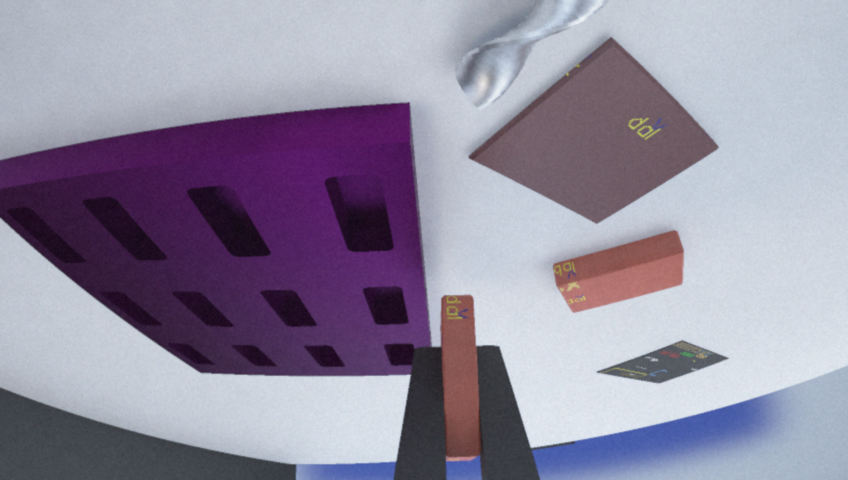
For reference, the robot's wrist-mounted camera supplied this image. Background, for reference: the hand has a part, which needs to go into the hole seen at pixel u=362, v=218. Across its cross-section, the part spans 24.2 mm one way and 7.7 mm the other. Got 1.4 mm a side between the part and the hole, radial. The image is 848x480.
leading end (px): x=455, y=311
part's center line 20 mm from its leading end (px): x=458, y=386
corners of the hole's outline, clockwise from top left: x=322, y=177, x=380, y=173, x=394, y=250, x=348, y=252
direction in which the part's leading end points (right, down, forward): [-0.01, -0.87, 0.49]
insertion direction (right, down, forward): [-0.03, -0.85, 0.53]
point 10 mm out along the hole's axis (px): x=360, y=261
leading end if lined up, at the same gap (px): x=361, y=242
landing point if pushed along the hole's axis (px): x=454, y=291
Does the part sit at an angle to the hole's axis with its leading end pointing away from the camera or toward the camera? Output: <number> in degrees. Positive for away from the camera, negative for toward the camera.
-3
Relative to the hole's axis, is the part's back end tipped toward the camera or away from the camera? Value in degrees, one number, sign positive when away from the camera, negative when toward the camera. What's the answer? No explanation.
+3
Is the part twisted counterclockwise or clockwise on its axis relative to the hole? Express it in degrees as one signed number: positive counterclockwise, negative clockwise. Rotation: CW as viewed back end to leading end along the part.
-1
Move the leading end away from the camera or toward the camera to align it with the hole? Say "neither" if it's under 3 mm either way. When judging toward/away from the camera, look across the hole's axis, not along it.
toward
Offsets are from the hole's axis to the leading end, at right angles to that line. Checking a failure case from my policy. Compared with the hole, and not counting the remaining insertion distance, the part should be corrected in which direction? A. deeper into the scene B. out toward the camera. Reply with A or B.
B
